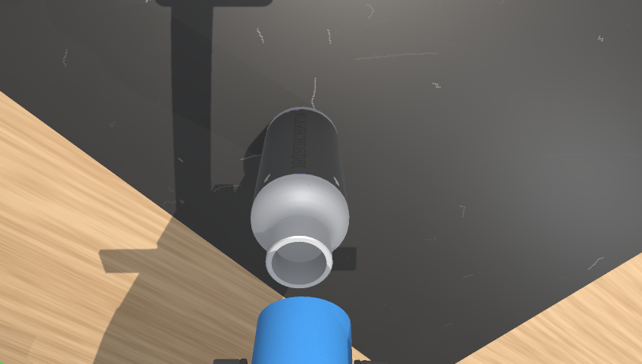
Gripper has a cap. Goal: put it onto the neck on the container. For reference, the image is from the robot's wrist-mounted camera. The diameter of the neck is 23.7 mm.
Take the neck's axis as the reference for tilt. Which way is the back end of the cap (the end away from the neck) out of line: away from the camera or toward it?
Away from the camera
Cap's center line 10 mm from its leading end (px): x=302, y=355
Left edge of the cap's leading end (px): x=257, y=323
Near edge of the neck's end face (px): x=299, y=237

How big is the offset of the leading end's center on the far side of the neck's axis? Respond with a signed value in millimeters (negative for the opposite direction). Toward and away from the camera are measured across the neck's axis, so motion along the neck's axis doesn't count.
+1

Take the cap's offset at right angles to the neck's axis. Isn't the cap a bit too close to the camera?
No
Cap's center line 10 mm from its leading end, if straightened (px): x=303, y=351
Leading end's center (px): x=304, y=324
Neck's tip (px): x=299, y=263
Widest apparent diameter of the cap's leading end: 93 px
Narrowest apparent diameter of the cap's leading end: 54 px
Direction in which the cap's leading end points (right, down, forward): [0.01, -0.63, 0.78]
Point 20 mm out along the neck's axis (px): x=298, y=305
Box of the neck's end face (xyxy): [267, 237, 331, 288]
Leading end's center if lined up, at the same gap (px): x=297, y=323
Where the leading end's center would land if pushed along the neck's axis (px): x=304, y=265
